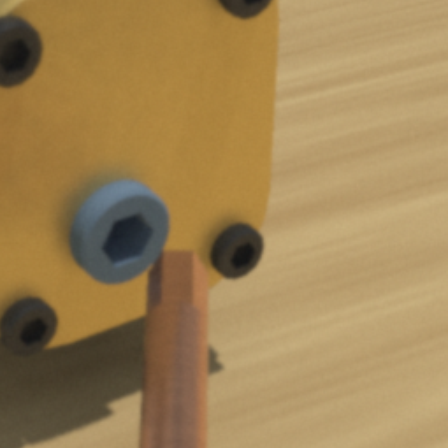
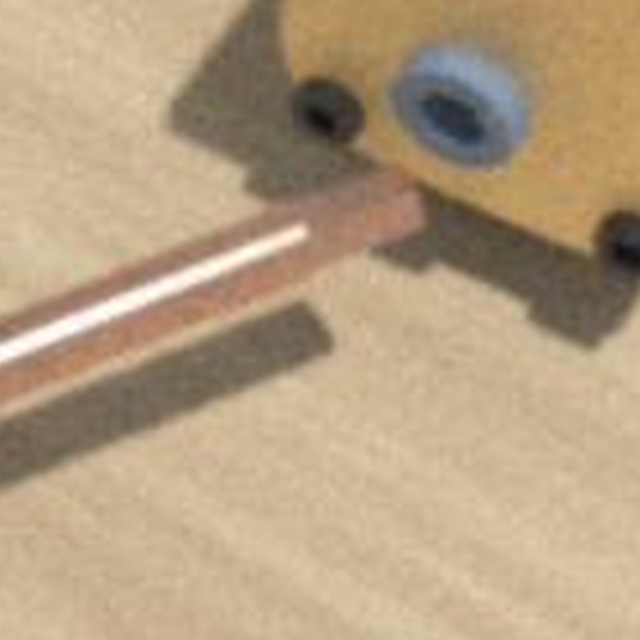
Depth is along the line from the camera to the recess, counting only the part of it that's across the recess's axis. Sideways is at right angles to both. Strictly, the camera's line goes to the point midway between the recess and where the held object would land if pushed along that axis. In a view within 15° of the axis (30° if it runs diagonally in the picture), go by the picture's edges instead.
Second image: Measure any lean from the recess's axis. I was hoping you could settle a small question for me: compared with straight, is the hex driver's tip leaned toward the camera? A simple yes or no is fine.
Yes
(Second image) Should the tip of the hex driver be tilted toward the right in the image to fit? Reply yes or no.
no
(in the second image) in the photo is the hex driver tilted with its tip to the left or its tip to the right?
right
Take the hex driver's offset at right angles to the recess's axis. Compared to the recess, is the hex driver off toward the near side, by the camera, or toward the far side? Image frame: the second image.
Toward the near side, 1.0 mm.
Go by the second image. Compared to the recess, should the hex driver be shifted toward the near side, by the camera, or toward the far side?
Toward the far side, 1.0 mm.
